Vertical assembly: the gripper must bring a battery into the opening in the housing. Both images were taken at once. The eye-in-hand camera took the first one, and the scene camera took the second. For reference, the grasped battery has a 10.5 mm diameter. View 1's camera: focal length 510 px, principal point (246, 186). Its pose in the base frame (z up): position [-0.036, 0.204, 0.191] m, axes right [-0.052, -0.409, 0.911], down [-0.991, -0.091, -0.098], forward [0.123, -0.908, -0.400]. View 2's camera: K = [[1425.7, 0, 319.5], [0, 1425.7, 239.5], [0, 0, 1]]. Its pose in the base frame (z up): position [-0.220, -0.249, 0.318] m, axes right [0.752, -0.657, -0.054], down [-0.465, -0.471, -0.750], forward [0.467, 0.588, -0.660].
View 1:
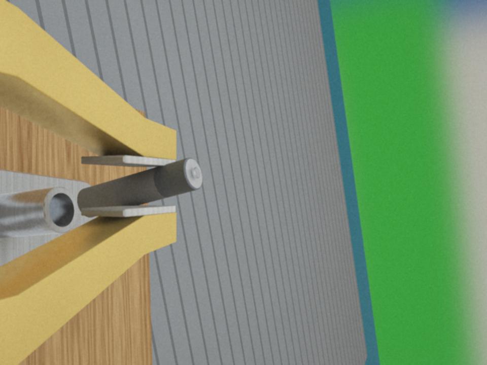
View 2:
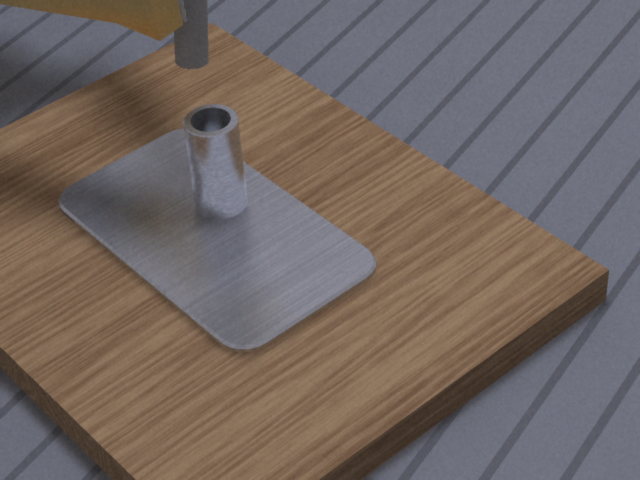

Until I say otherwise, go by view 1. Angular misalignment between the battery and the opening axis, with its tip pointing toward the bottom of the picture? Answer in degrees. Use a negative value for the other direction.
+7.4
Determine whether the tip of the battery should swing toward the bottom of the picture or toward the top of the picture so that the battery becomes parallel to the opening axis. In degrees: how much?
up, 7.4°
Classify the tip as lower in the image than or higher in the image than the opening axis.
higher
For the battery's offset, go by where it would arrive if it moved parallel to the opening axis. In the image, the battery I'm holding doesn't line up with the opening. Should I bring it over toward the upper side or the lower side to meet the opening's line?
lower
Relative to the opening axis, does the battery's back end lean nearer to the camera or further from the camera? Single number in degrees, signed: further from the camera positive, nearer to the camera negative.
-0.6
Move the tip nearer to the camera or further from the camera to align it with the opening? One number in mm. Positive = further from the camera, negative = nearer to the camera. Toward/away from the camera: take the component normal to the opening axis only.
+7.0
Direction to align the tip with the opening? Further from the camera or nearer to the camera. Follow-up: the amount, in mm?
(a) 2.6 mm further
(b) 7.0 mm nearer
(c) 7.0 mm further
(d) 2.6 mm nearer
c
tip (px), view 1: (87, 203)
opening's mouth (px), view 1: (61, 209)
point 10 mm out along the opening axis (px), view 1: (82, 207)
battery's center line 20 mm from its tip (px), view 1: (133, 190)
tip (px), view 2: (191, 61)
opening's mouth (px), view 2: (210, 119)
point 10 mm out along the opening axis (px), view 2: (207, 93)
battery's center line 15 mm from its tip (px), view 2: (190, 18)
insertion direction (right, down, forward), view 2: [0.05, 0.75, 0.66]
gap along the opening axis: 18.4 mm
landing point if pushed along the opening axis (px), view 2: (198, 109)
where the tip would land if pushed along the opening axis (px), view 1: (47, 207)
